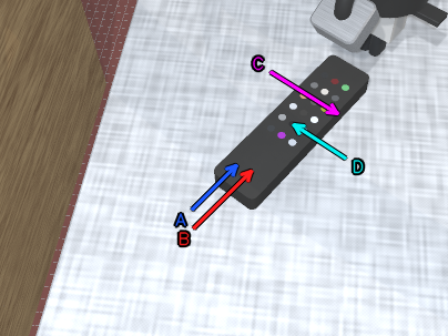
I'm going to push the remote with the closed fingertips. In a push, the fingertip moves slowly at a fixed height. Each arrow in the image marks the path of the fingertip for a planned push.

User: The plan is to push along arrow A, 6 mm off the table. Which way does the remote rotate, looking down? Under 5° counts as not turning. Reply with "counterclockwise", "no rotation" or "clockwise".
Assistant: no rotation
